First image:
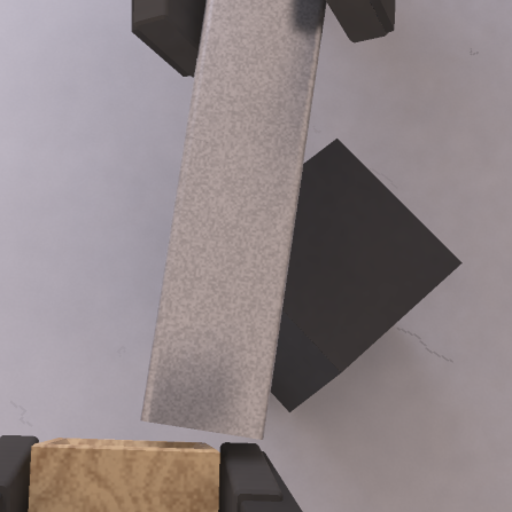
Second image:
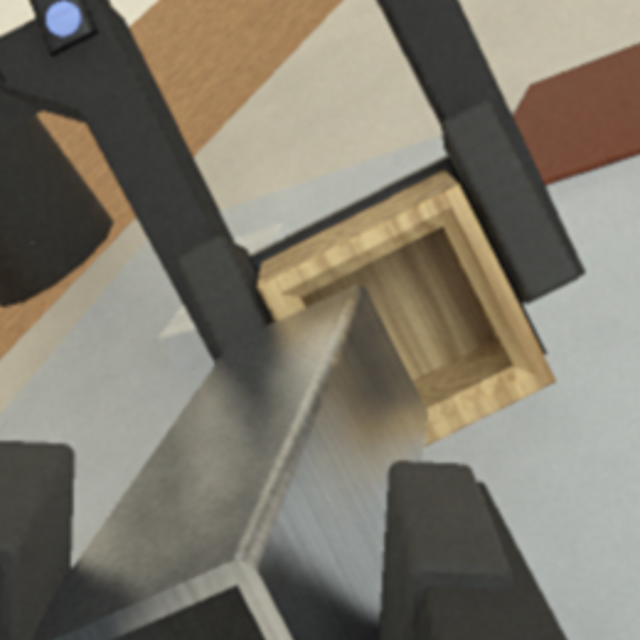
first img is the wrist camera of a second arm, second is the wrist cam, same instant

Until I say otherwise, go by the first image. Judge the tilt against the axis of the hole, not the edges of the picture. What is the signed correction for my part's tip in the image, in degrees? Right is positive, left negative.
7.0°

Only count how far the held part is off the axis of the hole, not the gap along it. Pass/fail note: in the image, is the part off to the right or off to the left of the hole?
Off to the right

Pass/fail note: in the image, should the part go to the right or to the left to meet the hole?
To the left
